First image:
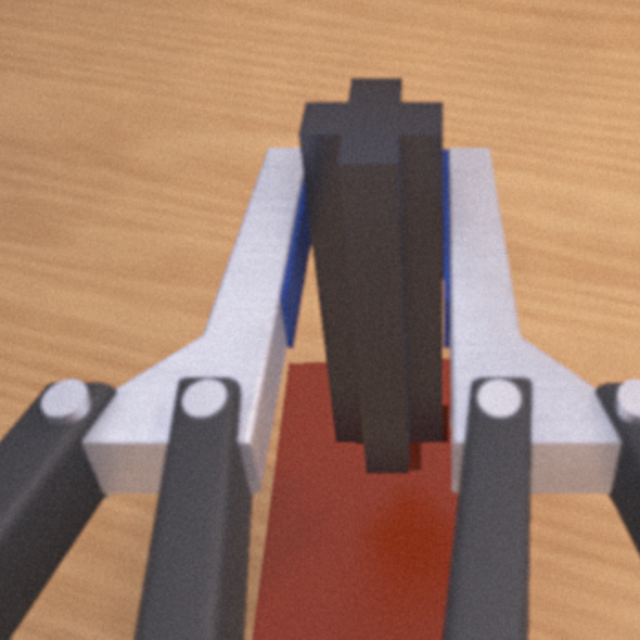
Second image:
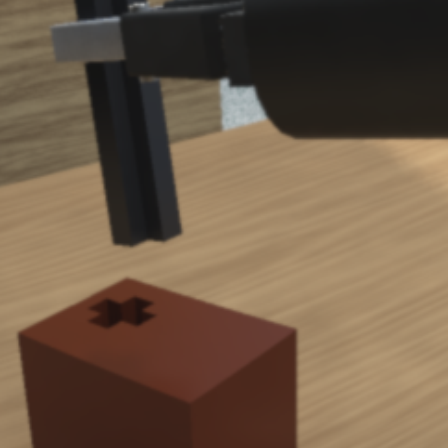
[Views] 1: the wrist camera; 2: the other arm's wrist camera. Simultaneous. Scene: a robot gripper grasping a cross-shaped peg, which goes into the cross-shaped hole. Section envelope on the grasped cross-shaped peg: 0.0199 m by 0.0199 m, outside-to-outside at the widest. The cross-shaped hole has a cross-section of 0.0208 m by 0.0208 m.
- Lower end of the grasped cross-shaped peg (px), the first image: [390, 424]
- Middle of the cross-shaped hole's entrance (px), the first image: [402, 424]
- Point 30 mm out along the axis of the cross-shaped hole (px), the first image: [393, 355]
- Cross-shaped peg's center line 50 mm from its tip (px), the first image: [379, 236]
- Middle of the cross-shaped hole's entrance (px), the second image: [121, 312]
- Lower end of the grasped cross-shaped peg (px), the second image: [147, 235]
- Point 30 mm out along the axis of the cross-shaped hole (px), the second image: [113, 219]
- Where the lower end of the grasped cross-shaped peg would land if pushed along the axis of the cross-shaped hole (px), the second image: [153, 323]
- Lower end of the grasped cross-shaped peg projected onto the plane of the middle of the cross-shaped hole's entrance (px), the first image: [400, 484]

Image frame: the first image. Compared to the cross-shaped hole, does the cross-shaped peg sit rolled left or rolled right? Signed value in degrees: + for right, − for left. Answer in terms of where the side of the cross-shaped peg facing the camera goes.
0

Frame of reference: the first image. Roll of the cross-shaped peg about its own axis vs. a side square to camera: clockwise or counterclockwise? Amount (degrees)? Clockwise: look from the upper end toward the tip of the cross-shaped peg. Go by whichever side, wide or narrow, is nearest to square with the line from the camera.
Clockwise, 6°

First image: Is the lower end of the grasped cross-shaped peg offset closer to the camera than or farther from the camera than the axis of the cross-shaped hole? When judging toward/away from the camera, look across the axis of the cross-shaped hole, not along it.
Closer

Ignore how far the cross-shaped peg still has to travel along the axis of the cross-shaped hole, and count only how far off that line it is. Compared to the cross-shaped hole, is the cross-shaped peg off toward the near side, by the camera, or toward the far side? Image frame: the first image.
Toward the near side, 13.0 mm.

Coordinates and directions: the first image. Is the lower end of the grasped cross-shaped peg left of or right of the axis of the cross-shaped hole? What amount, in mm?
Left, 2.6 mm

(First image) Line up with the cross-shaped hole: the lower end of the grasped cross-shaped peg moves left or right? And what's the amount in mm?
Right, 2.6 mm

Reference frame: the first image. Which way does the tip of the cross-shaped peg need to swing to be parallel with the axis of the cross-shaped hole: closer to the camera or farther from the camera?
Farther

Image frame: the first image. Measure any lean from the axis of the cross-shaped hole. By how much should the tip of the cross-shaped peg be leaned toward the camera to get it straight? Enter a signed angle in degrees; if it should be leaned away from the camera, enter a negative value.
-7°
